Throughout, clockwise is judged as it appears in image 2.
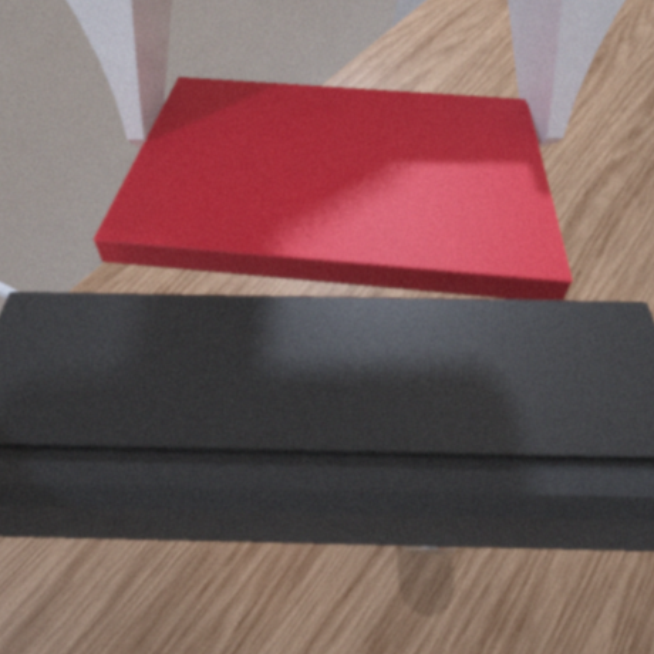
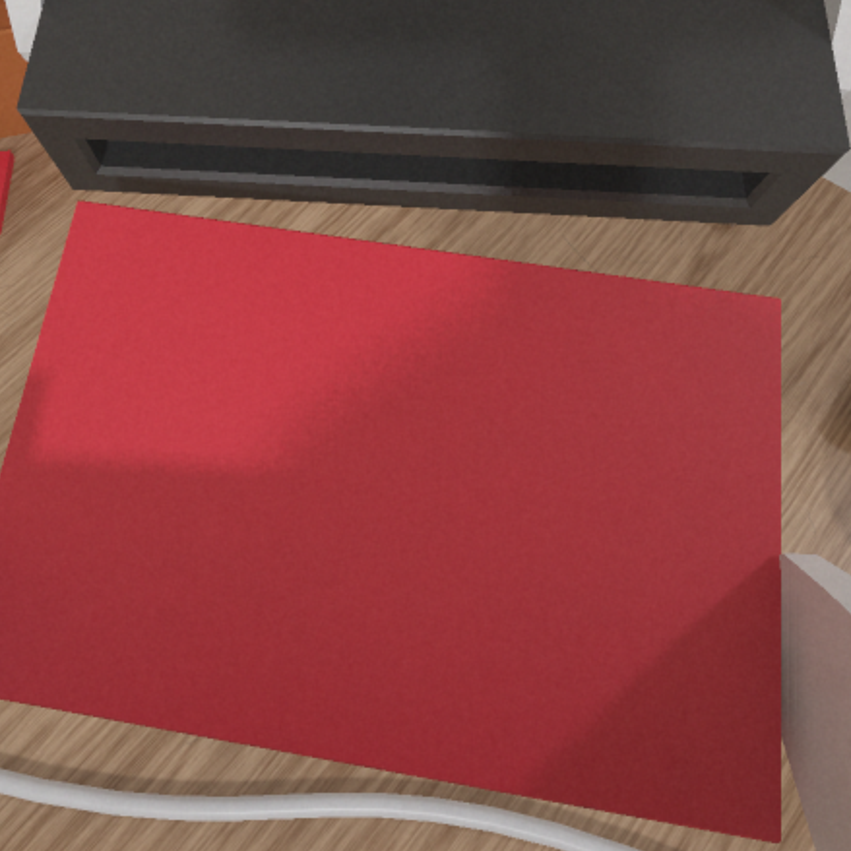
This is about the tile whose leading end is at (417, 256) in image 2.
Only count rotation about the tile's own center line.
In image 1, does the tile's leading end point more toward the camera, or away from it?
Toward
